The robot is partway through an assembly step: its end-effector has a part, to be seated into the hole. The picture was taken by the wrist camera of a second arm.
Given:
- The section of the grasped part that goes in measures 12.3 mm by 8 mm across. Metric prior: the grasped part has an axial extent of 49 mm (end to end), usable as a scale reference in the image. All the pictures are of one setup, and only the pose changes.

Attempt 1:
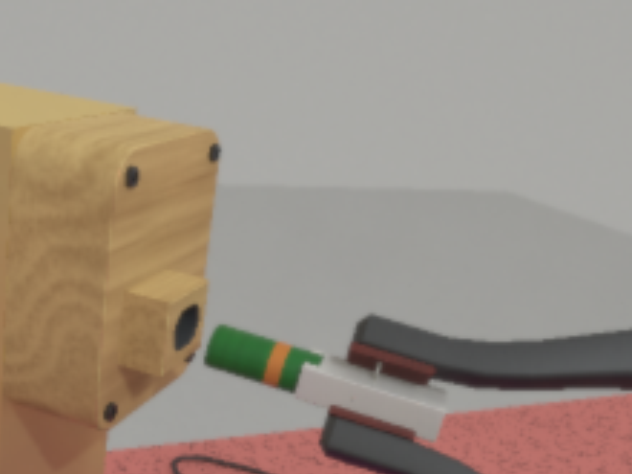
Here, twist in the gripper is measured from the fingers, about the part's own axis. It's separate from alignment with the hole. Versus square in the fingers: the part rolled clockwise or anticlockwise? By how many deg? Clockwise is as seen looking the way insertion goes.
31 deg anticlockwise
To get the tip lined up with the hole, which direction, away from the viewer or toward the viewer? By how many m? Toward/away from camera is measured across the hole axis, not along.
0.0015 m away
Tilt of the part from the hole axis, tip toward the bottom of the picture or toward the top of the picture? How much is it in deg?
3 deg up
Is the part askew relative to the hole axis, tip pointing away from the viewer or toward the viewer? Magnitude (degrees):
10 deg toward
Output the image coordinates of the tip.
(212, 344)
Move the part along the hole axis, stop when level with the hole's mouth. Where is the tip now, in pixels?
(181, 336)
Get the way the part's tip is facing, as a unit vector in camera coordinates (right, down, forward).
[-0.94, -0.30, 0.15]

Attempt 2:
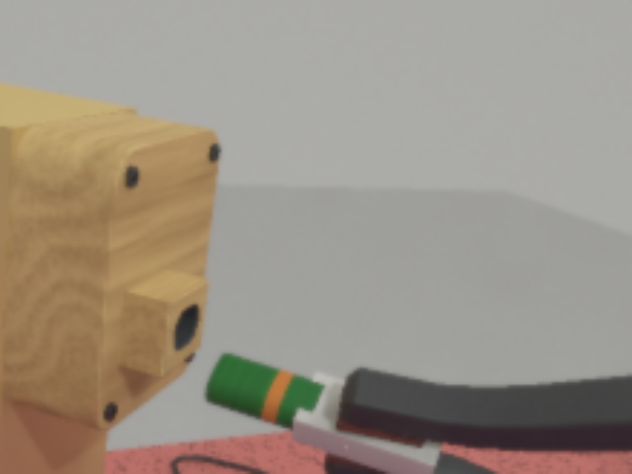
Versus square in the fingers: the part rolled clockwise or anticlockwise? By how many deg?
3 deg anticlockwise
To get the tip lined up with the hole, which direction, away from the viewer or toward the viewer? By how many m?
0.0024 m toward
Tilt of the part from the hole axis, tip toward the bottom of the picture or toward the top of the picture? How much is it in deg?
3 deg up
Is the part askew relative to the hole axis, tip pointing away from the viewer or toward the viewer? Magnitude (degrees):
4 deg toward
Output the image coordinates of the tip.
(215, 376)
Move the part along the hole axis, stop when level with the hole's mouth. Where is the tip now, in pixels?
(180, 366)
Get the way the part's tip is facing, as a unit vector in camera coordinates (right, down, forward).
[-0.92, -0.30, 0.24]
